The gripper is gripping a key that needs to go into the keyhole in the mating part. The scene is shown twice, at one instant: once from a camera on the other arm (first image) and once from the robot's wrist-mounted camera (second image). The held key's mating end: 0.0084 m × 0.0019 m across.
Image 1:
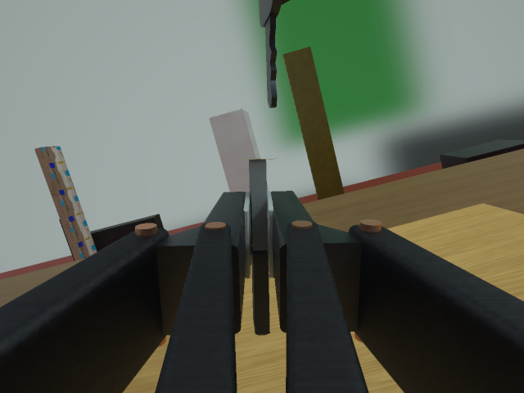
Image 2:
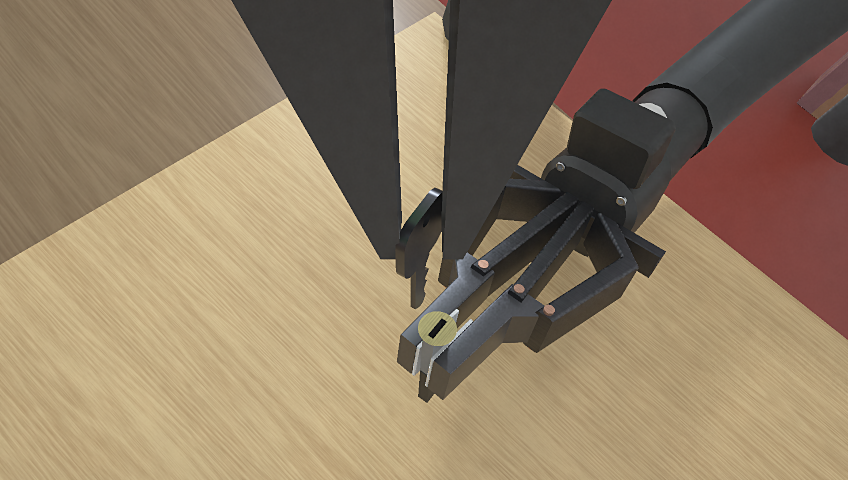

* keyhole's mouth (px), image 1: (257, 159)
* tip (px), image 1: (272, 107)
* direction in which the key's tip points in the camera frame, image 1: [0.03, 1.00, 0.08]
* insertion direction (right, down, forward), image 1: [0.02, 0.99, 0.11]
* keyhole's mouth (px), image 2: (437, 328)
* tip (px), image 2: (419, 303)
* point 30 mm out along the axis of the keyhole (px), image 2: (442, 284)
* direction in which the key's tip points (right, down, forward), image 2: [-0.02, 0.59, 0.81]
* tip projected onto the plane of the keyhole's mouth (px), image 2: (417, 327)
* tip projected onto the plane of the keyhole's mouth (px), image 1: (273, 158)
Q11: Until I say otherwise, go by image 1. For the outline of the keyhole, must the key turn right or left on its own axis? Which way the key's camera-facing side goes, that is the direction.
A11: left
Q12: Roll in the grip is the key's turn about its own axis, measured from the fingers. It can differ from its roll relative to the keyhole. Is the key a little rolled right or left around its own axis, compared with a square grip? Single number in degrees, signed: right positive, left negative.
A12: -31
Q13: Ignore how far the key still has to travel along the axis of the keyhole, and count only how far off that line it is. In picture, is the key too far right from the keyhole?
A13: Yes
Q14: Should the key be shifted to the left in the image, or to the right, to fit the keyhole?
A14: It should be shifted to the left.
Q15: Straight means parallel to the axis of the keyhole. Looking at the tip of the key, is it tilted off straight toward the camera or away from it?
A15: Toward
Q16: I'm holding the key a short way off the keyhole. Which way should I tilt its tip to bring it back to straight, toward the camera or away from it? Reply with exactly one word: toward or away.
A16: away
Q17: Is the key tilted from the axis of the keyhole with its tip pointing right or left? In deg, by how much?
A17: 0°
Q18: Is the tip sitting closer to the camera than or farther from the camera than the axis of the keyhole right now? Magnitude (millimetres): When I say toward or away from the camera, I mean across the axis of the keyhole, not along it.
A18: farther, 5 mm
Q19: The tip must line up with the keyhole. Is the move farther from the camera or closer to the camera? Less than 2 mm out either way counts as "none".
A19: closer
